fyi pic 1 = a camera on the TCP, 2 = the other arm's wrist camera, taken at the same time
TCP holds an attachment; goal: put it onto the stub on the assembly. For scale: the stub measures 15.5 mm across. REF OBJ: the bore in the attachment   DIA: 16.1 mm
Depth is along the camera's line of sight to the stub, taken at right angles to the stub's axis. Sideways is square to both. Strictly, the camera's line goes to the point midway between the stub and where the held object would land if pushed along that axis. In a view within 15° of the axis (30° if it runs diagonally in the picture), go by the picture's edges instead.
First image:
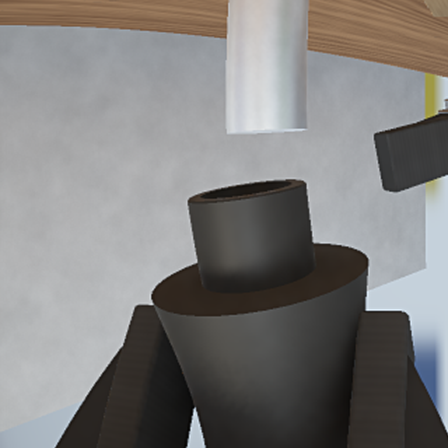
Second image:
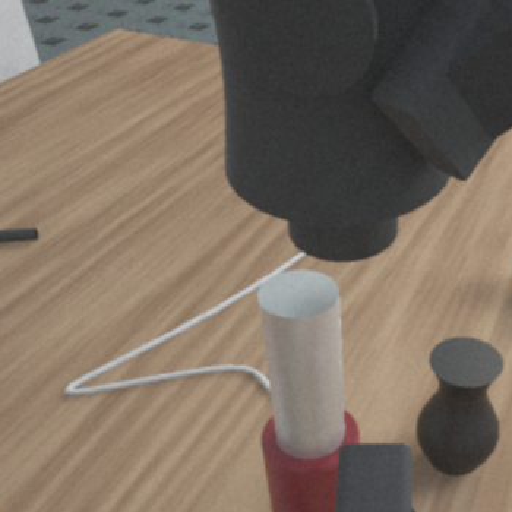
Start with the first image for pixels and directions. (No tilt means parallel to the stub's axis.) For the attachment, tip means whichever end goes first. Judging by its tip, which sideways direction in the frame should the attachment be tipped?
Right

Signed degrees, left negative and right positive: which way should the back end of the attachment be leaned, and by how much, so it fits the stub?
-4.5°

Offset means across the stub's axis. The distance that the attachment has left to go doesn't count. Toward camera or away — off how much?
10.2 mm toward the camera.

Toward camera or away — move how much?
10.2 mm away from the camera.

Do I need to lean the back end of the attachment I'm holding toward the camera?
Yes.

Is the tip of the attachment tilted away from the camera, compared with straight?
No
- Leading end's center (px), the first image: (246, 189)
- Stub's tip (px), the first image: (266, 131)
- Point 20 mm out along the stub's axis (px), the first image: (271, 236)
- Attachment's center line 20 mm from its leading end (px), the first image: (263, 300)
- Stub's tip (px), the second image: (298, 292)
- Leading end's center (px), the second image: (343, 229)
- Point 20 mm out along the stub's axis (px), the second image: (291, 198)
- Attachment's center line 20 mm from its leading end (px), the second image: (338, 131)
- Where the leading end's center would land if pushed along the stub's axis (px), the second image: (344, 272)
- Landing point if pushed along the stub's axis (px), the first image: (244, 130)
